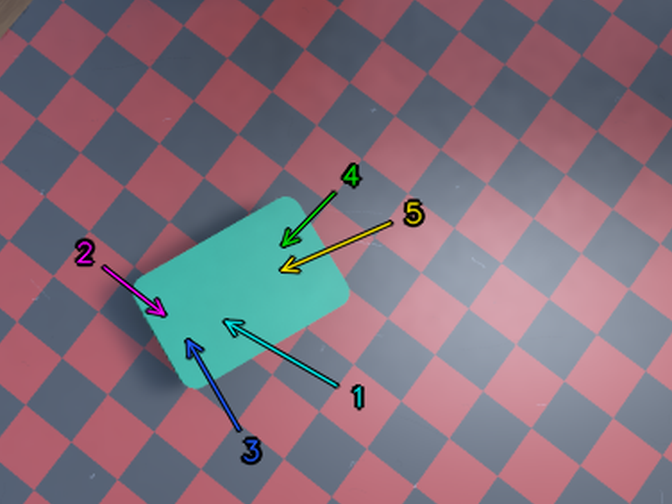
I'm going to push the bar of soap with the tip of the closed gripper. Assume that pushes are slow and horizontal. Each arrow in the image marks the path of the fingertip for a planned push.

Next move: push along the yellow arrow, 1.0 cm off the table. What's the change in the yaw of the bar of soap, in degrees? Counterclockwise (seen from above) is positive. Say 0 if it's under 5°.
0
